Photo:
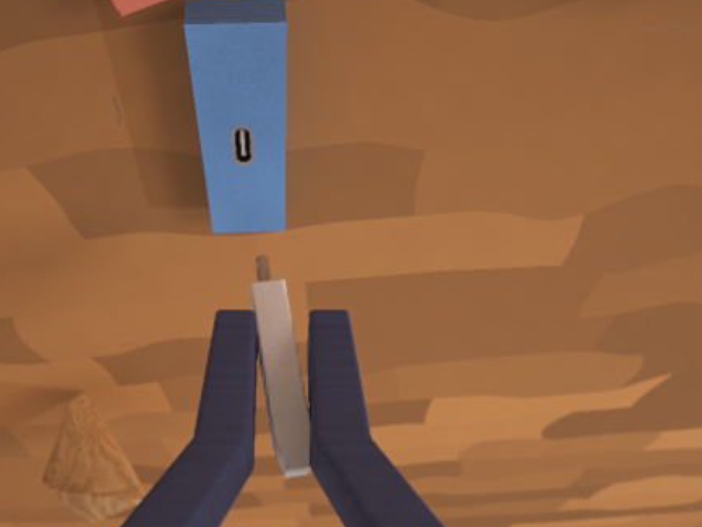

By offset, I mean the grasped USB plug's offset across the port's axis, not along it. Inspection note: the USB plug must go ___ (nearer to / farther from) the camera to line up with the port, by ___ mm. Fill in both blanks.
Nearer to, 11 mm
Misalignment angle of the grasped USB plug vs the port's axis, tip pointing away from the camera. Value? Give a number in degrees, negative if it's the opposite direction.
-10.3
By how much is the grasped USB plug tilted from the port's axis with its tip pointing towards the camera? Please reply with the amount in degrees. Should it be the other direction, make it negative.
10.3
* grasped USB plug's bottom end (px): (261, 264)
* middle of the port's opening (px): (242, 146)
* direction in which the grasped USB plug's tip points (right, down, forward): [-0.16, -0.91, 0.37]
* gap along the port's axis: 23 mm
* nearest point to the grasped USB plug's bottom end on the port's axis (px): (244, 227)
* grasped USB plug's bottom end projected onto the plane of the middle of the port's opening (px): (258, 185)
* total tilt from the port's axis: 12.3 degrees
